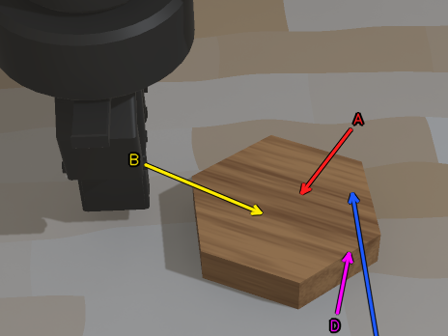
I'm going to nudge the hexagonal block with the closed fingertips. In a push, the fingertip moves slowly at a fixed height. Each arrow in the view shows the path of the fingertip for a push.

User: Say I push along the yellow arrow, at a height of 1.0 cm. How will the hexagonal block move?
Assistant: It slides, and turns counterclockwise by about 5° (seen from above).
